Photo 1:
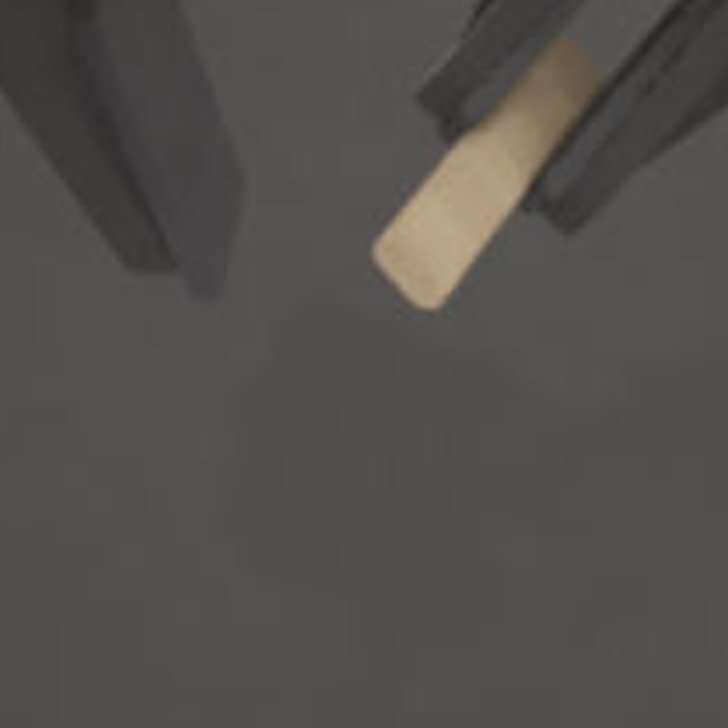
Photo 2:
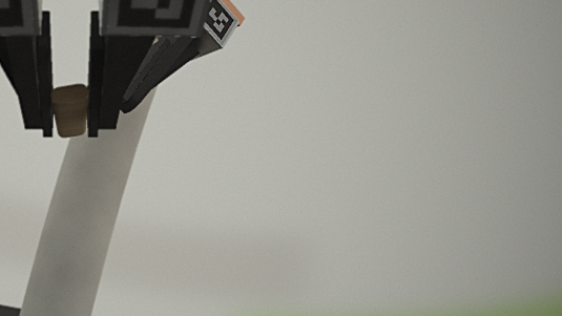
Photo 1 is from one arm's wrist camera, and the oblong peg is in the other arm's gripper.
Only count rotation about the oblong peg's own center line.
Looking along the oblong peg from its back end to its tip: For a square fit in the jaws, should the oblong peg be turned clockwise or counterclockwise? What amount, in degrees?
10 degrees clockwise

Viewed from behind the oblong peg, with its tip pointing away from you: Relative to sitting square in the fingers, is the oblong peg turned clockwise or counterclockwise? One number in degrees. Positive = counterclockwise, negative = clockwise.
10
